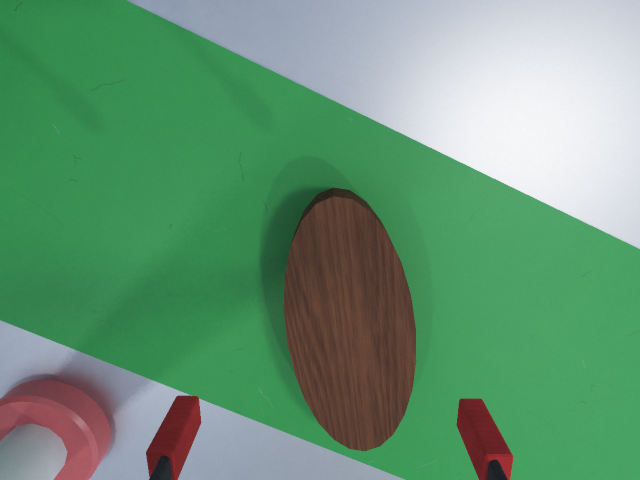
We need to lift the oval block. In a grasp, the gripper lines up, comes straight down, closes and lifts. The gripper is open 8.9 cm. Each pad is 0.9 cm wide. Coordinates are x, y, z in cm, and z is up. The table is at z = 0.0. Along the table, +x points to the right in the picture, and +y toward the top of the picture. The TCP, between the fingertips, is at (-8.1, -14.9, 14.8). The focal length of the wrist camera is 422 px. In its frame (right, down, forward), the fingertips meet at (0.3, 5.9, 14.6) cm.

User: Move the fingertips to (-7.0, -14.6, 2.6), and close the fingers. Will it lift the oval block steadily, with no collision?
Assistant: Yes.

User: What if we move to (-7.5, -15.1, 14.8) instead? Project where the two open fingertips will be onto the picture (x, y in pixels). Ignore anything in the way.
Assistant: (217, 415) and (473, 417)

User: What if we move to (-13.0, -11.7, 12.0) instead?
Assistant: (91, 292) and (317, 293)

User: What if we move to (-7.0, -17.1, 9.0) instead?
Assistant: (259, 369) and (440, 370)

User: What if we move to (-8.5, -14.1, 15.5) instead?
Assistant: (181, 403) and (453, 405)

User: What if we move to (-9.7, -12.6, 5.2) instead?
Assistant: (218, 258) and (379, 258)

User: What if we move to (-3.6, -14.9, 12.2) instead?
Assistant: (330, 368) and (551, 369)
